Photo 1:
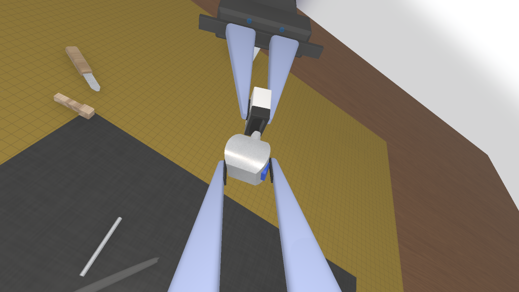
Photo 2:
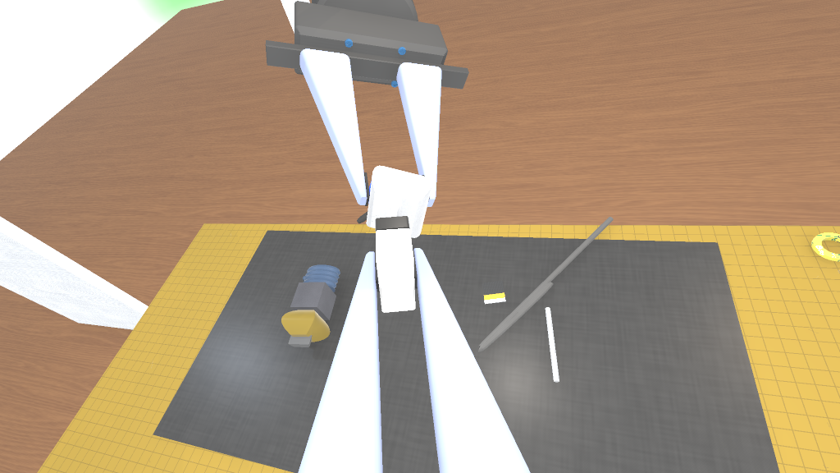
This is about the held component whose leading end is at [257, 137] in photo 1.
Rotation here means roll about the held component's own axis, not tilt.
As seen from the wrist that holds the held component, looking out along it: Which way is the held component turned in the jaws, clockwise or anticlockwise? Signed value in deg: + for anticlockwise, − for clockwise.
-1

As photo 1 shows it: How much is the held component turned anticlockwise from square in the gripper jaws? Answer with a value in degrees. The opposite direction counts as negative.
-1

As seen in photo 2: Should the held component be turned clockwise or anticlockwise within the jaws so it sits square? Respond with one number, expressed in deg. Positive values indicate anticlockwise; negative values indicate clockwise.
-1
